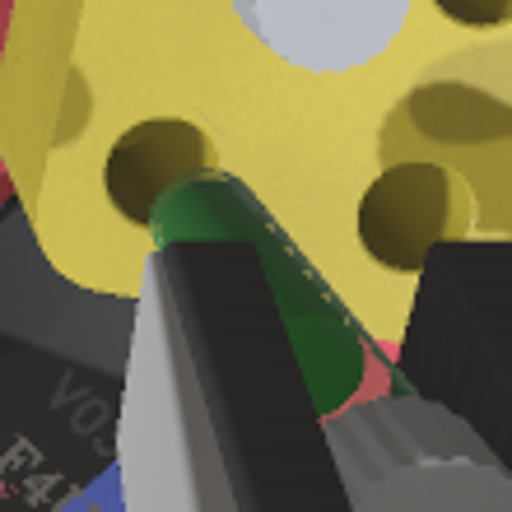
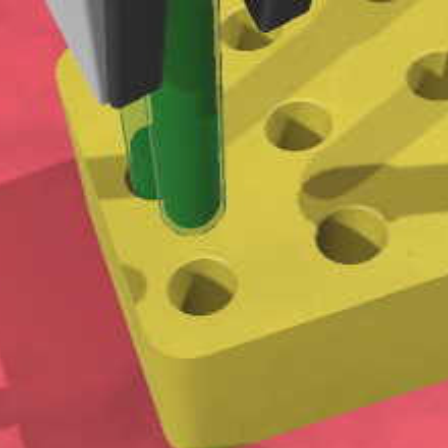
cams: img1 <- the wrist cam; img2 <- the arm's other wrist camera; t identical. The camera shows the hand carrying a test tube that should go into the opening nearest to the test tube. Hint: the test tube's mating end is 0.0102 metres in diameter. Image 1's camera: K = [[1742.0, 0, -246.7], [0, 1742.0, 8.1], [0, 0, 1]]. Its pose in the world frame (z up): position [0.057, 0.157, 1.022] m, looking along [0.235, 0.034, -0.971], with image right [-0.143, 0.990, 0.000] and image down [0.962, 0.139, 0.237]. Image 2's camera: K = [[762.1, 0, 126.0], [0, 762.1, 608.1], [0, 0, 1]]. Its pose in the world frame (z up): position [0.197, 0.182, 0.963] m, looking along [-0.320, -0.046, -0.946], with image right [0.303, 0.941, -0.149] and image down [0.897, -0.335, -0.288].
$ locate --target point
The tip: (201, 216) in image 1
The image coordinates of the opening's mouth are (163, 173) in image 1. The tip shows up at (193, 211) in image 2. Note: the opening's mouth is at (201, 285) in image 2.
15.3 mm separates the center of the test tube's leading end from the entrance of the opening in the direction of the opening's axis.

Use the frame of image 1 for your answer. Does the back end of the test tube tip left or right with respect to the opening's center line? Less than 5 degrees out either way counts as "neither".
neither
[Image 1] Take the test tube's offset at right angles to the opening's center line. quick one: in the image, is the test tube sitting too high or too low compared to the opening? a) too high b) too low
a
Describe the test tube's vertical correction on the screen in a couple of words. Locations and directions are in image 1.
Move it down
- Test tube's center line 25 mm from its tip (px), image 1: (280, 326)
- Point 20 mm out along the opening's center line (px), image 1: (213, 246)
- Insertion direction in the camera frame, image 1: [0.00, -0.24, 0.97]
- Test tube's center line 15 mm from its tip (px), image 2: (185, 126)
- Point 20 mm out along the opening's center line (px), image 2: (194, 192)
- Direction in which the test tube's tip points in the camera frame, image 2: [0.15, 0.29, 0.95]
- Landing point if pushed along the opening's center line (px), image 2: (199, 280)
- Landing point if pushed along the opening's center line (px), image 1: (164, 163)
